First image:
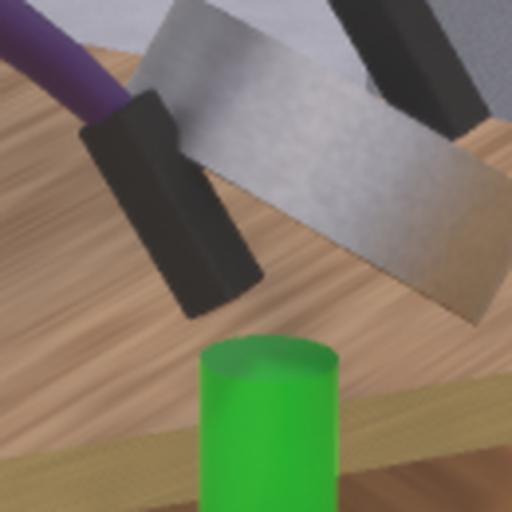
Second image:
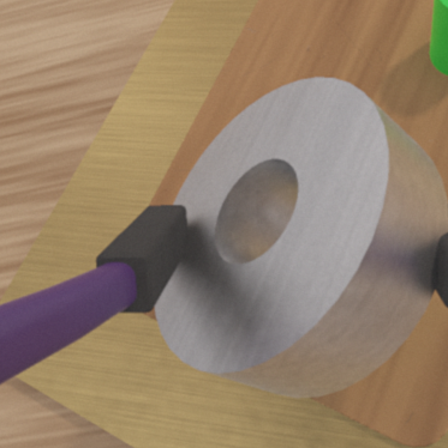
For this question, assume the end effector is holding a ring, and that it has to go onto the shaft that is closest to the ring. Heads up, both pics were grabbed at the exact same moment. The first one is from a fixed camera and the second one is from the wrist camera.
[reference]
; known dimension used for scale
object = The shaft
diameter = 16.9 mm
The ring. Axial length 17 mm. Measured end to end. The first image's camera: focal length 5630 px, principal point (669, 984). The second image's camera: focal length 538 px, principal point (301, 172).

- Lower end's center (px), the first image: (294, 221)
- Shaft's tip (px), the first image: (269, 358)
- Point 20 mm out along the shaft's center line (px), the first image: (271, 199)
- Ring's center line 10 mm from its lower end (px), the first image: (336, 148)
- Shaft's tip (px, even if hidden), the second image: (354, 264)
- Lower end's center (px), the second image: (320, 248)
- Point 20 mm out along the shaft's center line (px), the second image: (344, 243)
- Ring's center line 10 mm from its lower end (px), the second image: (283, 227)
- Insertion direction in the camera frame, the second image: [0.18, 0.34, 0.92]
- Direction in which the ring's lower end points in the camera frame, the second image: [0.65, 0.46, 0.61]
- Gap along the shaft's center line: 16.1 mm
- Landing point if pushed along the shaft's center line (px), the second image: (331, 264)
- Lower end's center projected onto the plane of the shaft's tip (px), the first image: (293, 348)
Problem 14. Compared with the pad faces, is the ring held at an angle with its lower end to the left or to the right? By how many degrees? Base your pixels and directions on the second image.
Right, 40 degrees
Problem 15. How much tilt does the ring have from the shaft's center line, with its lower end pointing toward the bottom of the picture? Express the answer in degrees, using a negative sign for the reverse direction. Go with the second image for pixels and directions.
13
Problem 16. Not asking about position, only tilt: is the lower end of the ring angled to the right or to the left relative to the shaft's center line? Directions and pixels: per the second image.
Right
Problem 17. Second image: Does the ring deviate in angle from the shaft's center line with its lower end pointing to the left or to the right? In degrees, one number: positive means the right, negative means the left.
31
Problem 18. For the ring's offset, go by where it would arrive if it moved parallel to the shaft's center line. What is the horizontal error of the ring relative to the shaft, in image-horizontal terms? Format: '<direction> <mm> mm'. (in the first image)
right 2.9 mm
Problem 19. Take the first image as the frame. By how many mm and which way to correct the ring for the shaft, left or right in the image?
2.9 mm left
